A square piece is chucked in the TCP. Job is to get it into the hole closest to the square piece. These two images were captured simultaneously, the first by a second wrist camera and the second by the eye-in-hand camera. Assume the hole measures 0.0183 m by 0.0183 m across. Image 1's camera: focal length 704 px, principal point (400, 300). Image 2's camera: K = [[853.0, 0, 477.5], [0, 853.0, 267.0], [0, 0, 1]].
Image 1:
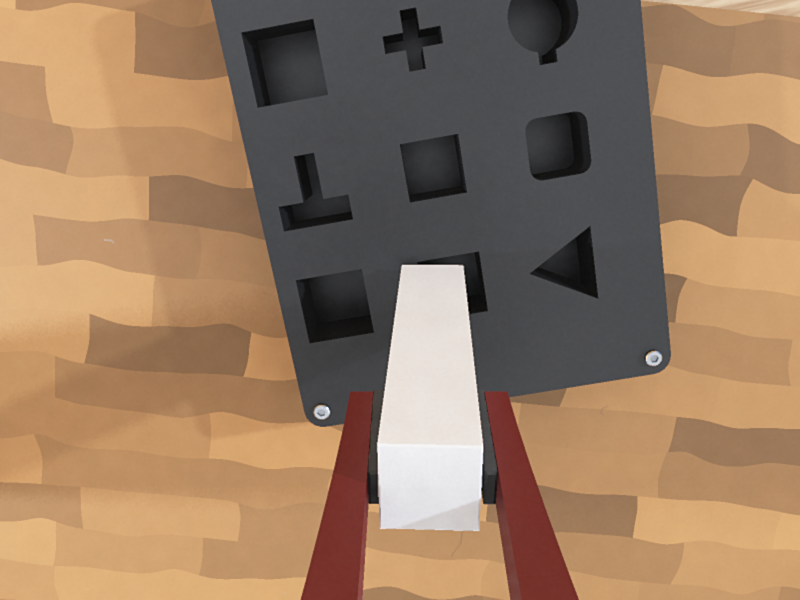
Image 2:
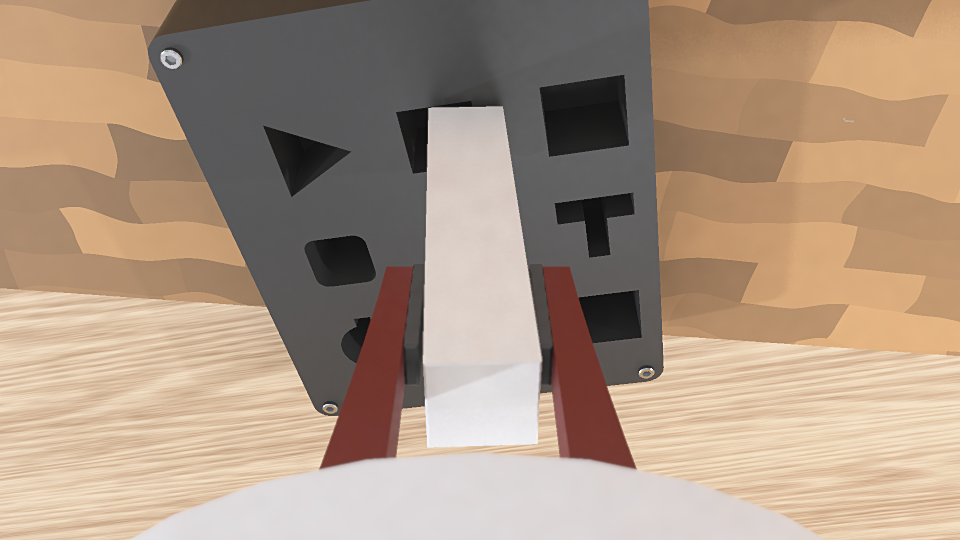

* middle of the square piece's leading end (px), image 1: (432, 293)
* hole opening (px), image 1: (452, 286)
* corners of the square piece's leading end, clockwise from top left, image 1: (402, 264), (463, 264), (461, 320), (402, 320)
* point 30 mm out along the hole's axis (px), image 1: (460, 314)
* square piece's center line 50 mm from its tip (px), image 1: (431, 373)
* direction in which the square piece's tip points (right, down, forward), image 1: [0.05, -0.37, 0.93]
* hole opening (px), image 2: (441, 138)
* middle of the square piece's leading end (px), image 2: (466, 140)
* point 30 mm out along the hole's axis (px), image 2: (436, 214)
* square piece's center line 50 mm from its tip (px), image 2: (473, 254)
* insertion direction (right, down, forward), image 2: [0.00, -0.67, 0.74]
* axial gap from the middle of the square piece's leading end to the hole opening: 2.7 mm
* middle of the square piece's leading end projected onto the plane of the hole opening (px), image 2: (466, 134)
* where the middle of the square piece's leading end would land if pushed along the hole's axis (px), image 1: (431, 290)

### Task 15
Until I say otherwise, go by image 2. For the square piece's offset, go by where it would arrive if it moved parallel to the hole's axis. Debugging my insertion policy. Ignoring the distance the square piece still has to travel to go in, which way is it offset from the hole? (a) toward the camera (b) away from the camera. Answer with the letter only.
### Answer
a

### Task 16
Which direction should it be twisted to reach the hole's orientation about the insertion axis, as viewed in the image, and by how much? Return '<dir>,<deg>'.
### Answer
counterclockwise,10

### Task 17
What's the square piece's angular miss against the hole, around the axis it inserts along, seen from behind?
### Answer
10 degrees clockwise

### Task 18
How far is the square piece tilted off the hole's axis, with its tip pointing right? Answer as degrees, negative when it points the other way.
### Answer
-2

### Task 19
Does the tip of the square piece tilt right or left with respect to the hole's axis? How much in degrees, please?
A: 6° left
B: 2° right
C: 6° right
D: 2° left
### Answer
D

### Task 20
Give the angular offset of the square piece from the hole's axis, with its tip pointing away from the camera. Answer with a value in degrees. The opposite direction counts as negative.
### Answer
+8

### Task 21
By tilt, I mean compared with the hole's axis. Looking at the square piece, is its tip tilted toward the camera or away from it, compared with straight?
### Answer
away

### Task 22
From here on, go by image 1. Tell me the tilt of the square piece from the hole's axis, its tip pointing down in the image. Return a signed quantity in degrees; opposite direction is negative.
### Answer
-7

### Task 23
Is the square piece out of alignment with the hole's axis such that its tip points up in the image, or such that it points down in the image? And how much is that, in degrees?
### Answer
up, 7°
